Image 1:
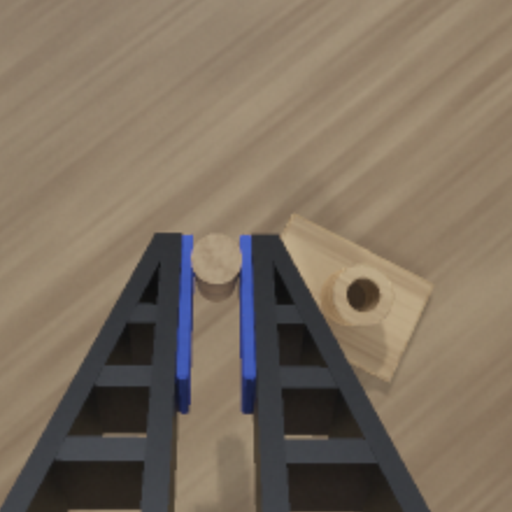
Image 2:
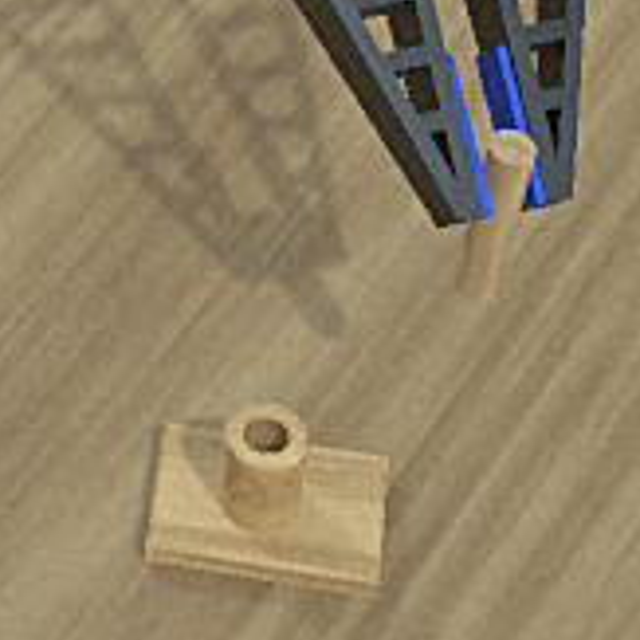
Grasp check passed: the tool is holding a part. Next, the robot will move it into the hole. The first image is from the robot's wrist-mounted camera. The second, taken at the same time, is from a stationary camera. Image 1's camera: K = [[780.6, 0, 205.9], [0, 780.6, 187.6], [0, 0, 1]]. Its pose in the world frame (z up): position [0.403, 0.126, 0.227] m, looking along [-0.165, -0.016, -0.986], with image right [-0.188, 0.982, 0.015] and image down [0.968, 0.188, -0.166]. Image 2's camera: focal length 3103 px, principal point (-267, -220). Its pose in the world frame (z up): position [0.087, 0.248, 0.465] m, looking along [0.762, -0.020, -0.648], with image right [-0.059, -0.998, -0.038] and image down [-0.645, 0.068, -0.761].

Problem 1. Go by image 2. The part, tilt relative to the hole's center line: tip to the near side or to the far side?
Far side
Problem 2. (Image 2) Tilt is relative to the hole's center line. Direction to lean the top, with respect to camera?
Away from the camera.
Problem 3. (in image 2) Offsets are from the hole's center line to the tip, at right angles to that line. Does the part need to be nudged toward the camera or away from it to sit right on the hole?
Toward it
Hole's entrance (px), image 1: (363, 294)
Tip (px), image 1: (216, 282)
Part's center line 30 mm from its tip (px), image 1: (216, 261)
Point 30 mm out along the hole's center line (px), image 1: (400, 289)
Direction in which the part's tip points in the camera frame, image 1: [0.01, 0.22, 0.98]
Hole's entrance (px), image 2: (266, 434)
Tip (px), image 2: (476, 284)
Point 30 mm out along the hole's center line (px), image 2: (281, 312)
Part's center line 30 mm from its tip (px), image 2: (509, 158)
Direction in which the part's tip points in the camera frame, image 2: [0.00, 0.73, 0.68]
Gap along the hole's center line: 27.6 mm
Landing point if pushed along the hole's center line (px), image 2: (456, 396)
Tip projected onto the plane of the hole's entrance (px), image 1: (212, 288)
